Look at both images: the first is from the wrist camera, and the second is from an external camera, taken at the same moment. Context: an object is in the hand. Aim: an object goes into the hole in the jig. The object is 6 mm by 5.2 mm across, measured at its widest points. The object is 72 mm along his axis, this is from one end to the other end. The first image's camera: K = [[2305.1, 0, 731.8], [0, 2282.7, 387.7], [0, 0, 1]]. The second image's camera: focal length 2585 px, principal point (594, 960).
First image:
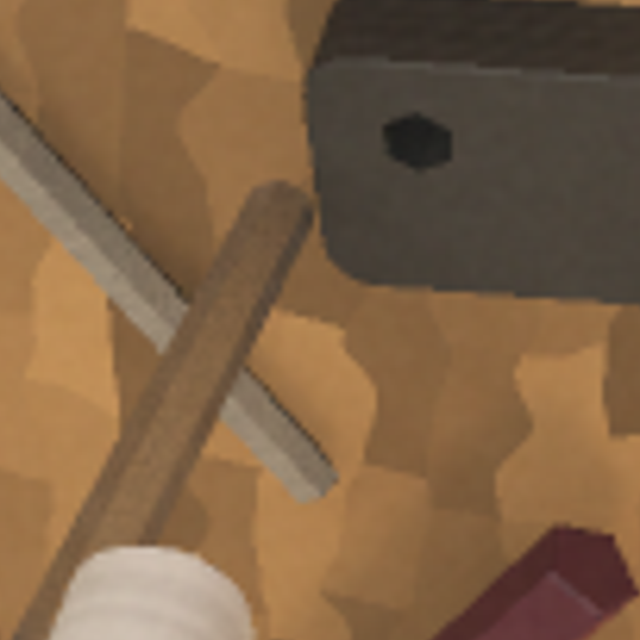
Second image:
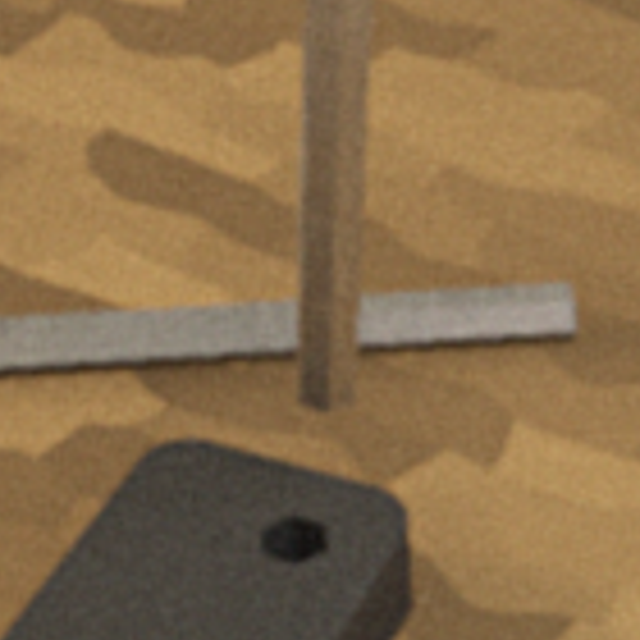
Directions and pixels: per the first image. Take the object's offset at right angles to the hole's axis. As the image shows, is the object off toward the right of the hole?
No

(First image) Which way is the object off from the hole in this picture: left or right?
left

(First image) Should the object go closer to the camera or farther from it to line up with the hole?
Closer

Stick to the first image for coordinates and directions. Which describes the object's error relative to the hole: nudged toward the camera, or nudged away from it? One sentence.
It's nudged away from the camera.

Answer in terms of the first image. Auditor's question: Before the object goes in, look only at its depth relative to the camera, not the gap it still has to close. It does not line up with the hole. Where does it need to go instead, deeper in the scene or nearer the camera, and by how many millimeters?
Nearer the camera, 4.1 mm

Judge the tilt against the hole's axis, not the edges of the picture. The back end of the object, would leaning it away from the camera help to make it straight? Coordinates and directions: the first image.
Yes

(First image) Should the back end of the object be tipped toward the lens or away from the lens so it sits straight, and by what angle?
Away from the lens, 2°

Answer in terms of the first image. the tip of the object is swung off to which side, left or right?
right

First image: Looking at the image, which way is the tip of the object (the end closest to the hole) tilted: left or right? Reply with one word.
right
